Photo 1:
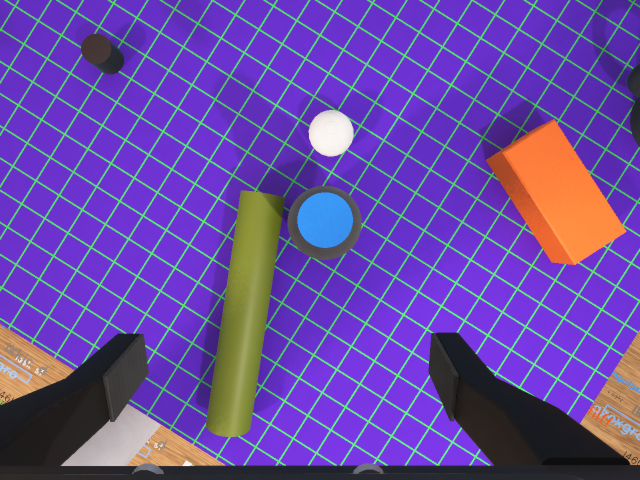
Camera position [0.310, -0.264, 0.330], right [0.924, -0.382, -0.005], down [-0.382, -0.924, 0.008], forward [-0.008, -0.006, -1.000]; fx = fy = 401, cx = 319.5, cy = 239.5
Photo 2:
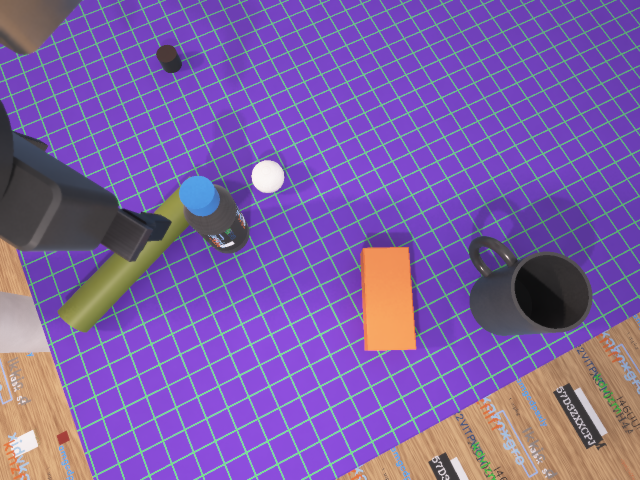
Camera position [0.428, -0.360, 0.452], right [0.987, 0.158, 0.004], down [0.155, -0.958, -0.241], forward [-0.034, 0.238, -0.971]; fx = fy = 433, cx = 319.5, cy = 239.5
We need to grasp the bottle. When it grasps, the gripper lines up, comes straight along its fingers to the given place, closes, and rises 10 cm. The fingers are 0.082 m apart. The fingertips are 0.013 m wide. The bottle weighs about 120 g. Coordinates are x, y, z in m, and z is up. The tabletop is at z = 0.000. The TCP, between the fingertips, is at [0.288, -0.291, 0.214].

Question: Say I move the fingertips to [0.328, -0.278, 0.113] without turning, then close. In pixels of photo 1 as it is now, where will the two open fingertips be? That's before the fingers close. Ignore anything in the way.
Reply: [287, 247] and [439, 246]

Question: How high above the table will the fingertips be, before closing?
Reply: 0.113 m

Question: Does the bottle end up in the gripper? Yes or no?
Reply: No
